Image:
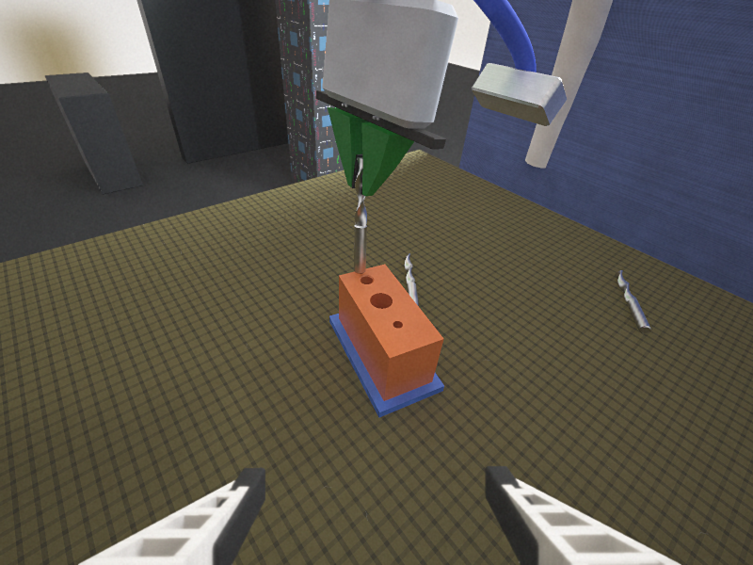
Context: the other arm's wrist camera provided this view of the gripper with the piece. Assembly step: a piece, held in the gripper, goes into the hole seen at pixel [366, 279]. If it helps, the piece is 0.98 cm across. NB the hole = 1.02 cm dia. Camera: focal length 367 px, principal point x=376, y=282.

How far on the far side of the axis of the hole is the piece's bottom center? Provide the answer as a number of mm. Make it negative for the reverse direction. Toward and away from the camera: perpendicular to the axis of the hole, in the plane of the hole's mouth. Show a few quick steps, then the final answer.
Bottom at x=359, y=271, hole at x=366, y=279
Gap along the axis ≈ 1.0 mm
Pushed straight in, it lands at x=359, y=272
Its miss has a component of 6.7 px away from the camera
Scale that way ≈ 0.78 px/mm
Offset = 6.7 / 0.78 = 8.6 mm
Final answer: 8.6
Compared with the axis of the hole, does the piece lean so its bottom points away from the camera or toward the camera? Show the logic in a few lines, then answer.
If it were straight, the piece would be seen about 51° from end-on
It's seen about 64° from end-on
Its upper end leans 64 - 51 = 13° away from the camera, so its bottom points toward the camera
Final answer: toward
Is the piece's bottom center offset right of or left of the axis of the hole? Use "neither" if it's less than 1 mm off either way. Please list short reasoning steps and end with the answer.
Bottom at x=359, y=271, hole at x=366, y=279
Gap along the axis ≈ 1.0 mm
Pushed straight in, it lands at x=359, y=272
Its miss has a component of 7.3 px left
Scale that way ≈ 1.23 px/mm
Offset = 7.3 / 1.23 = 5.9 mm
Final answer: left
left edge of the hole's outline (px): x=360, y=279
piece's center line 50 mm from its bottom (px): x=361, y=212
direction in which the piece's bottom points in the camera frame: [-0.04, 0.88, 0.47]
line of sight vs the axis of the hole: 50°
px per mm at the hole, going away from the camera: 0.8
